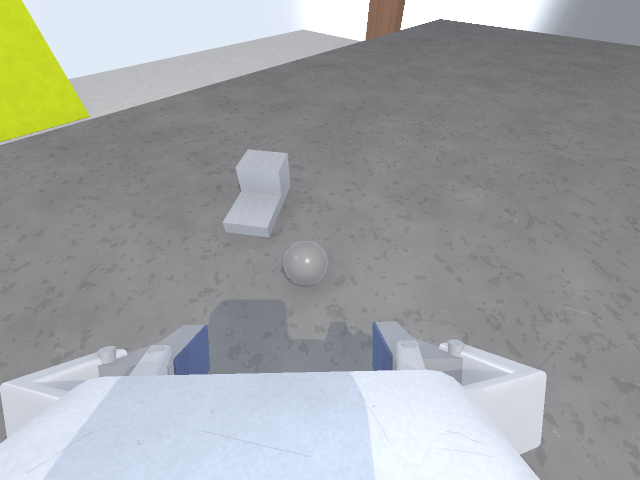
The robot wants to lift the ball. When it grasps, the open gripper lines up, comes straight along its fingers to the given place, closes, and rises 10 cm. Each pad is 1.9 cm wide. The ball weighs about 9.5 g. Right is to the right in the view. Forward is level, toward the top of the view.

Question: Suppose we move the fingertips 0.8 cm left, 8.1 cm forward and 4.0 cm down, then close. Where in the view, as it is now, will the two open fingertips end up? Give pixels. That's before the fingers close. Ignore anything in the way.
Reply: (244, 256) and (338, 255)

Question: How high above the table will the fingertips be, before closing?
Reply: 2.0 cm

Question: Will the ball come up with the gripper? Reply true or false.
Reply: true

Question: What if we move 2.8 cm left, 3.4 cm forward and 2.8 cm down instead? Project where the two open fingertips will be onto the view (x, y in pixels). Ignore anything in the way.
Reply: (189, 307) and (308, 305)

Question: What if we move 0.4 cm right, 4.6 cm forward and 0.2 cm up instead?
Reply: (239, 255) and (368, 254)
